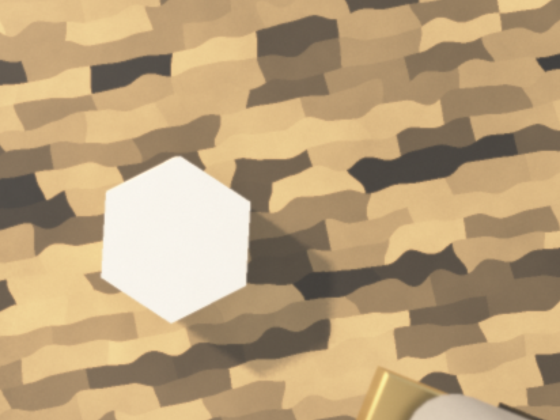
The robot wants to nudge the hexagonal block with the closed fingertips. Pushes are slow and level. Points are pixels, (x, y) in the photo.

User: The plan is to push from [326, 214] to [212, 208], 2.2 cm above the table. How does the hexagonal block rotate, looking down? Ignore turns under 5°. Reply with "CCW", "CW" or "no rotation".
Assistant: CCW
